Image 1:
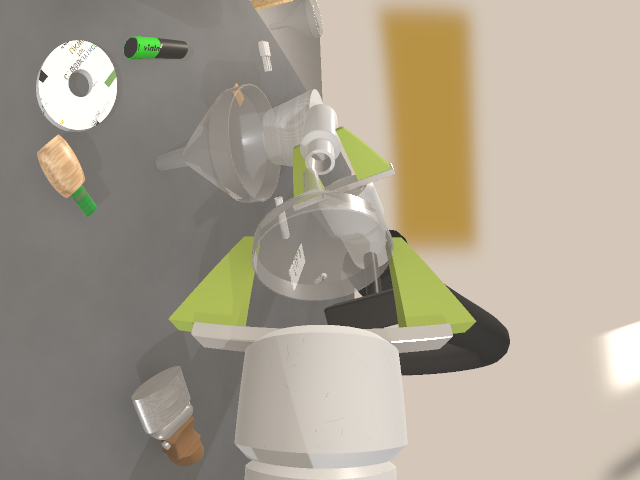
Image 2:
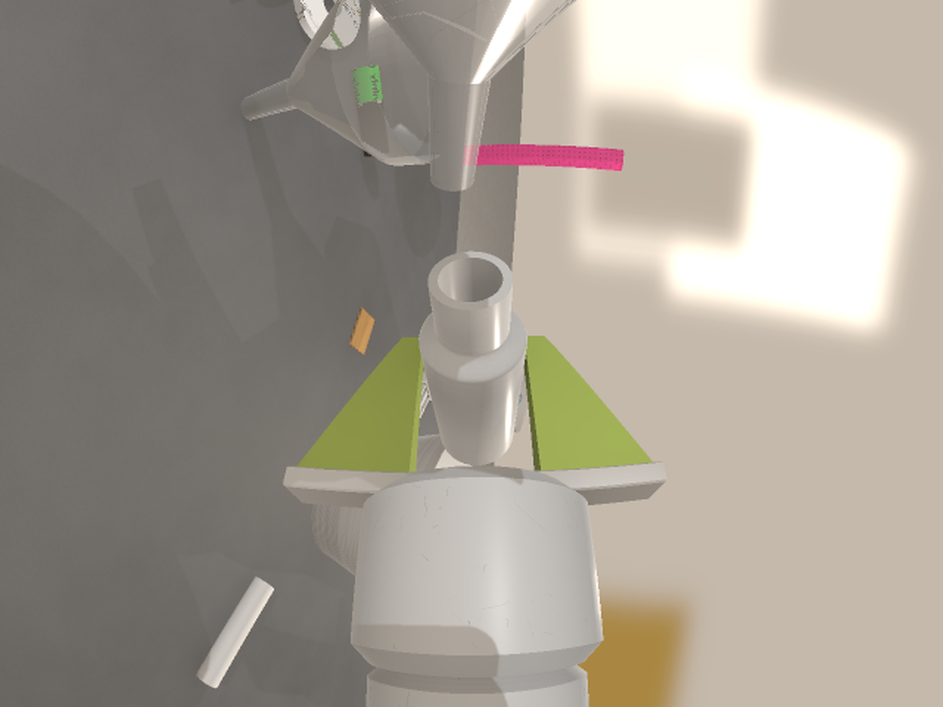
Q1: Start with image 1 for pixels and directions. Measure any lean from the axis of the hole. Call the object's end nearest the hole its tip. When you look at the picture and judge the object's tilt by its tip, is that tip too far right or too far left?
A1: The tip is too far left.
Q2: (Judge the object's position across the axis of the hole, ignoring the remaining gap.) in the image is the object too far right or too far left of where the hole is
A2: too far left
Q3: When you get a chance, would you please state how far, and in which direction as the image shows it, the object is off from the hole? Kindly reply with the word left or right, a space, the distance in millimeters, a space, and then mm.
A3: left 6.4 mm
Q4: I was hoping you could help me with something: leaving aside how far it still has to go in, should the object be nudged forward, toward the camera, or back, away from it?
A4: back
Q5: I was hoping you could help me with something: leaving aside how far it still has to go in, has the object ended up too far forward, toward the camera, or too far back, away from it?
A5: forward
